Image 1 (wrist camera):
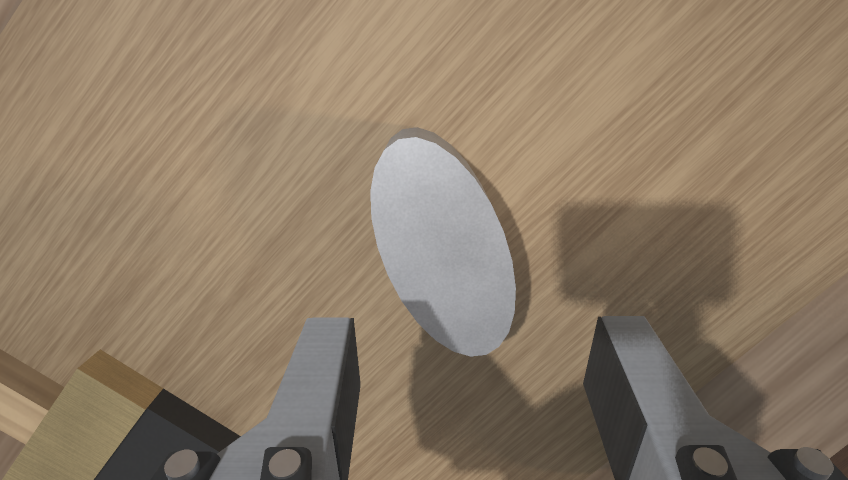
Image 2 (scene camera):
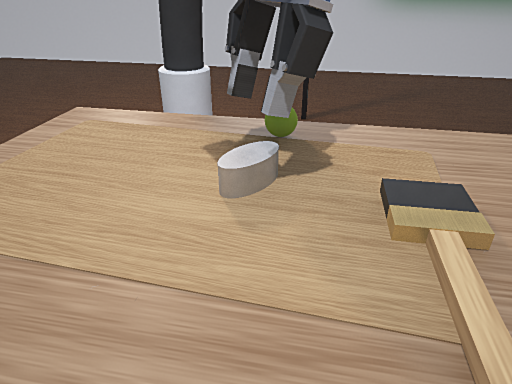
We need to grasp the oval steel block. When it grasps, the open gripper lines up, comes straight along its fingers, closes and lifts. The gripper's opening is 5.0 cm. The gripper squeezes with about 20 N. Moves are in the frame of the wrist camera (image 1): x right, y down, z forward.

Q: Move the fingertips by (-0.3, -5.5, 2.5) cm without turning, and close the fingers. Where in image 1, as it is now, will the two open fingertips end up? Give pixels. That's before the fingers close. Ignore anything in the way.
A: (358, 124) and (548, 123)

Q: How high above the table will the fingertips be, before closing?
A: 2.7 cm

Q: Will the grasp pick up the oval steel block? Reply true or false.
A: false
